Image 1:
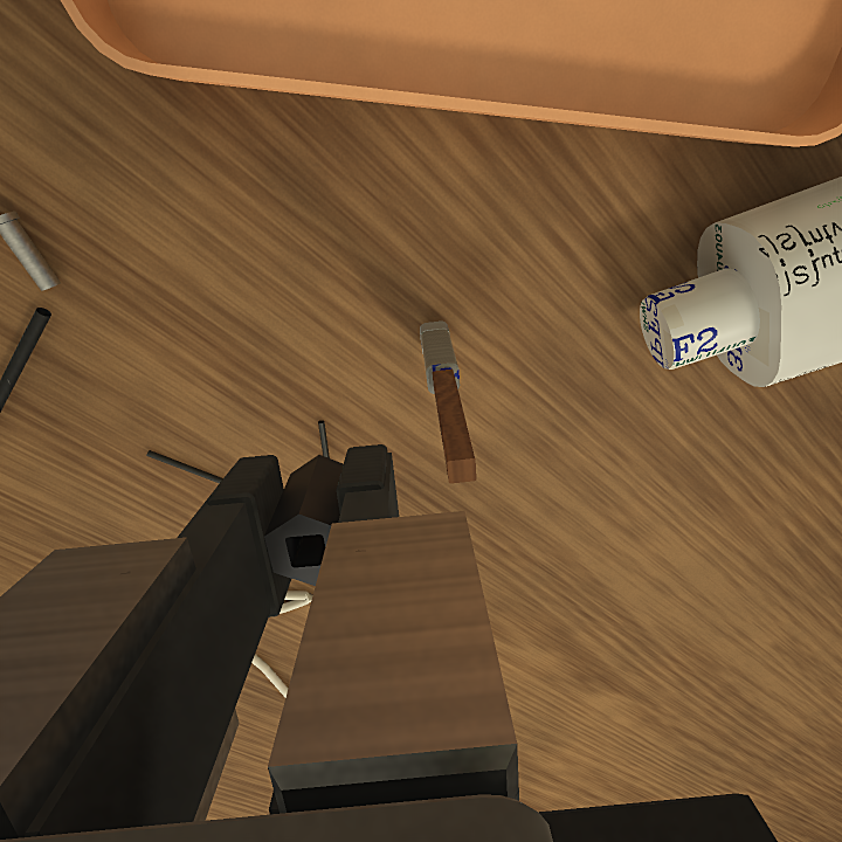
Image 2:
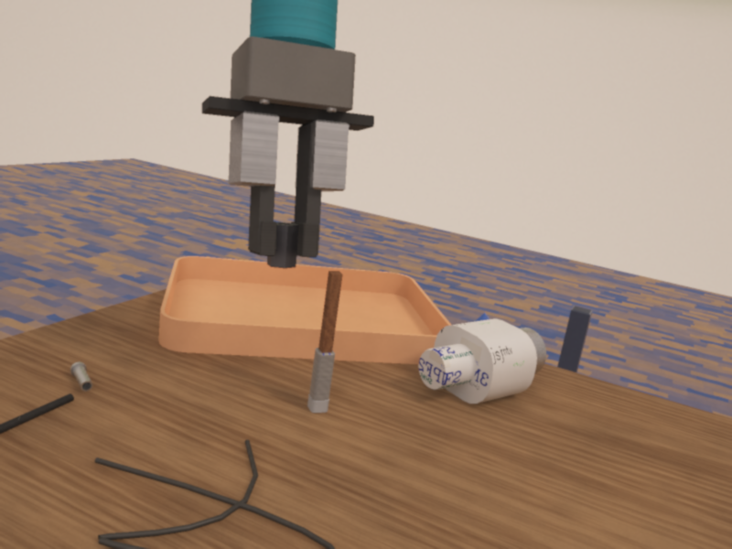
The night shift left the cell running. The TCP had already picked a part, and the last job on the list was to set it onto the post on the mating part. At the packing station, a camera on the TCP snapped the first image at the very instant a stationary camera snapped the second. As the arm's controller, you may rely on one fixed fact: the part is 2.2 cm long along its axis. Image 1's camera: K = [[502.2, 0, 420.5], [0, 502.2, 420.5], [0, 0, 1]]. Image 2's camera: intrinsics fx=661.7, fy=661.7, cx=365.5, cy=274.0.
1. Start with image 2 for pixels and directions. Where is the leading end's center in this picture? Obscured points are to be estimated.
(281, 266)

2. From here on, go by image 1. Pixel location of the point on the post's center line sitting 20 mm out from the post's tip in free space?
(474, 534)

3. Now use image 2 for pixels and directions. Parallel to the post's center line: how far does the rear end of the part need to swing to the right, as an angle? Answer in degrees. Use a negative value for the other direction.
+3.0

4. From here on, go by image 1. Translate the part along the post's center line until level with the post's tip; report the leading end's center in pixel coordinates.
(326, 479)

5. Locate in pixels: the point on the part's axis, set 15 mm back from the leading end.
(314, 526)

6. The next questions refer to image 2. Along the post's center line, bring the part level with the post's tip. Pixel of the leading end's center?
(280, 270)

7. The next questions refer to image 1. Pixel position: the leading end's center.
(325, 485)

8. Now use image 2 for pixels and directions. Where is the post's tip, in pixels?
(335, 272)

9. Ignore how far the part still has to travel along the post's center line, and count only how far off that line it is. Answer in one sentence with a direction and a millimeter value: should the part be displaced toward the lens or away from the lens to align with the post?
It should be displaced 8 mm away from the lens.

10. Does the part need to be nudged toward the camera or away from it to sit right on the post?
Away from it

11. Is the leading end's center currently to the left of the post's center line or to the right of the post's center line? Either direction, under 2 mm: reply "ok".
left

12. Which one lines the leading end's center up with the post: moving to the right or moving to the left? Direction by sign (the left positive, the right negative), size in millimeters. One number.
-29

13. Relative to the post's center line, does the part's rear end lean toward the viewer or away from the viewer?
away

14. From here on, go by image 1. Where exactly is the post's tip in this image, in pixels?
(461, 471)

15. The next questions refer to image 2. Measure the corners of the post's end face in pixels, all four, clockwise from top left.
(328, 270), (339, 270), (343, 274), (332, 274)

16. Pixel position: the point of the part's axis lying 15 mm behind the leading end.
(283, 237)

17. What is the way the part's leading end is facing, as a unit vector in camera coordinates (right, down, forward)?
[-0.08, 0.98, 0.16]

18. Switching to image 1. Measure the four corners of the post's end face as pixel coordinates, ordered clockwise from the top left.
(446, 461), (475, 458), (476, 480), (448, 483)

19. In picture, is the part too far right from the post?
No

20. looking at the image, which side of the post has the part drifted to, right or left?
left
